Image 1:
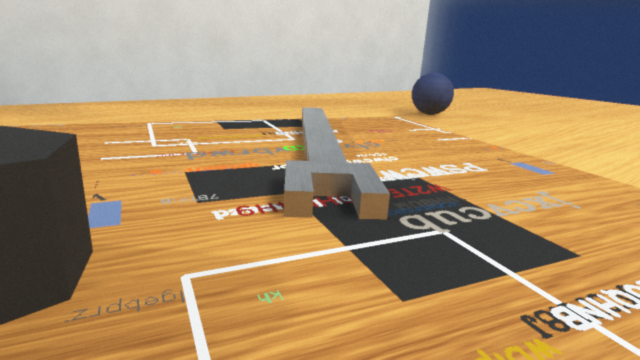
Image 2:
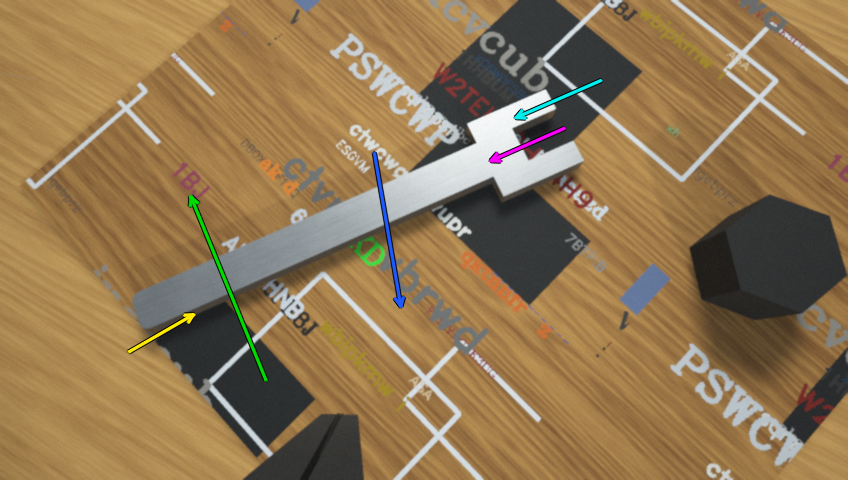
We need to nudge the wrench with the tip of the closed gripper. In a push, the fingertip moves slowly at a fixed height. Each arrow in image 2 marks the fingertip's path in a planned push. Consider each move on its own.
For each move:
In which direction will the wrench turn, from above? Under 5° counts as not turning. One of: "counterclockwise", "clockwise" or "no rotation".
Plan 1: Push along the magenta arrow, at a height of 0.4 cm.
no rotation
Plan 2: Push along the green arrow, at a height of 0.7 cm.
clockwise
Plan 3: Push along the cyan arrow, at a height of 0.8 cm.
no rotation
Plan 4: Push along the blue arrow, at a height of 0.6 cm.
clockwise
